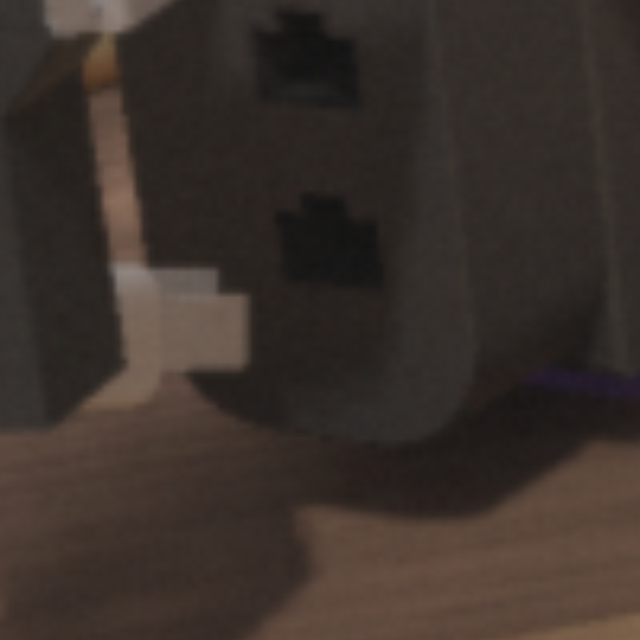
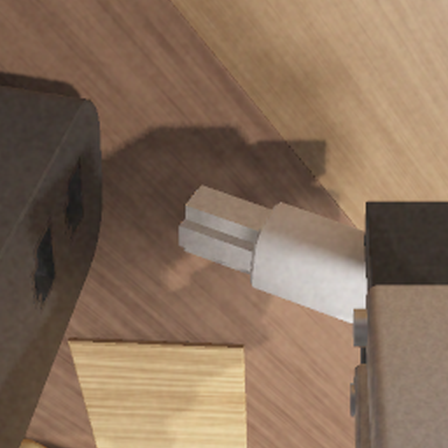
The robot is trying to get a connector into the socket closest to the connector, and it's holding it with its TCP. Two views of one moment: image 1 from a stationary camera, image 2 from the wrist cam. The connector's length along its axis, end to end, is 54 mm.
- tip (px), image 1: (197, 328)
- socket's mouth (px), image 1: (330, 251)
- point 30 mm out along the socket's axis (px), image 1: (144, 361)
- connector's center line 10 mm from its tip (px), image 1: (132, 331)
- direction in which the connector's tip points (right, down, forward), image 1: [0.58, -0.16, 0.80]
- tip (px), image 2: (191, 218)
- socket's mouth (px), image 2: (75, 201)
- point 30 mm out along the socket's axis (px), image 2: (235, 223)
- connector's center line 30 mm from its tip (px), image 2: (339, 270)
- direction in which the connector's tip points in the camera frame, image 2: [-0.93, -0.33, 0.13]
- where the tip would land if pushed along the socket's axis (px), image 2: (75, 201)
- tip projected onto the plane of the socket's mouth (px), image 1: (330, 249)
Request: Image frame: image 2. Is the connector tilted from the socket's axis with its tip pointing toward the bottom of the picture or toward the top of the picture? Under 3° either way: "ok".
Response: up
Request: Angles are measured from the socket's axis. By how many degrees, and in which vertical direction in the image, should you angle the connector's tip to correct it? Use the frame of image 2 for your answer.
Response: 11° down
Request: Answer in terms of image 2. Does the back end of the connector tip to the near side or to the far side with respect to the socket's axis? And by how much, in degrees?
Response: near side, 15°
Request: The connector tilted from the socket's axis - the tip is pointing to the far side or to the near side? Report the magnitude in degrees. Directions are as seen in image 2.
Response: far side, 15°
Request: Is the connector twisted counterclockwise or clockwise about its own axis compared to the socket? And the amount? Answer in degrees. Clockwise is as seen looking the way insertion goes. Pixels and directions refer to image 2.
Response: counterclockwise, 4°
